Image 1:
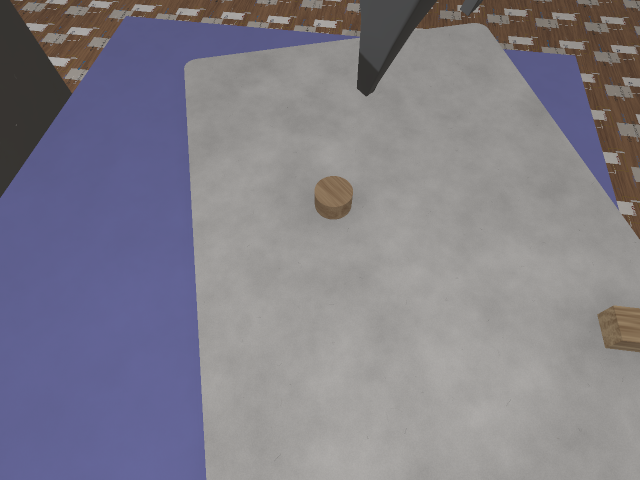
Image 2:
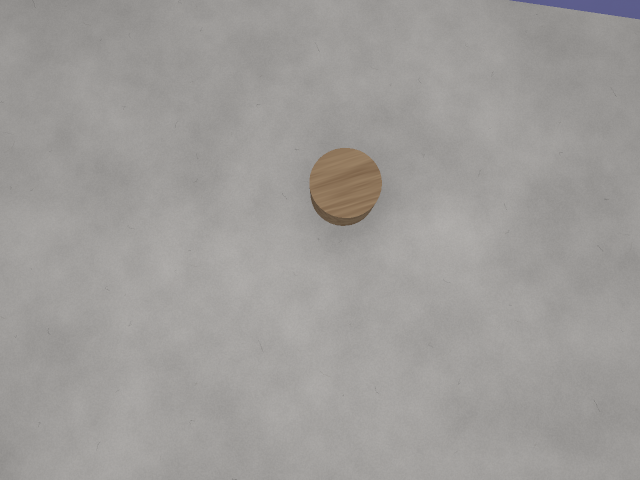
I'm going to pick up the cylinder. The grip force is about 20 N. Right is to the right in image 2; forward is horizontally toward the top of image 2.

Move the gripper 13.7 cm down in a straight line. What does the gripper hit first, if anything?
Nothing
